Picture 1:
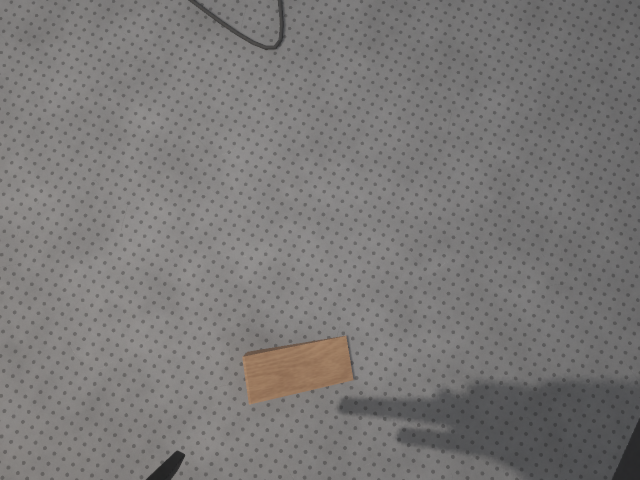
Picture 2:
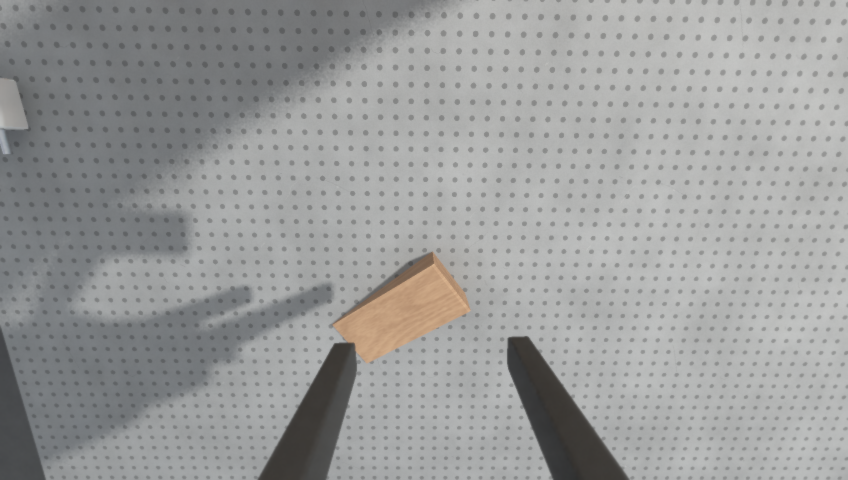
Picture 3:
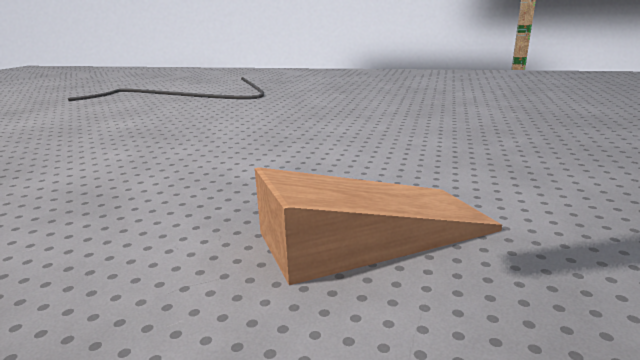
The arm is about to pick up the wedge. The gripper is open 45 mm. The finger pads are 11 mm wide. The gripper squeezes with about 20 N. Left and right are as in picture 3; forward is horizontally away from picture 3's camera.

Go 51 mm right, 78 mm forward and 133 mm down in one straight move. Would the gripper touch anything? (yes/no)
no
